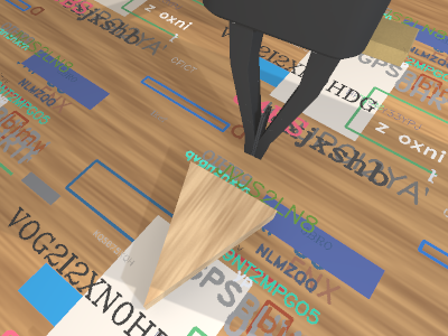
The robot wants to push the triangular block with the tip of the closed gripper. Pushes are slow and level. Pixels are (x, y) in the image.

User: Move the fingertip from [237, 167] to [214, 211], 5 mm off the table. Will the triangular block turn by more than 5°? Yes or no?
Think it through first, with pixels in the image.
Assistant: In the image, it goes mostly down.
The center of mass is at [205, 225].
The push's line passes through the center of mass.
Pushing down, through the center of mass, slides it with almost no turn.
Answer: No
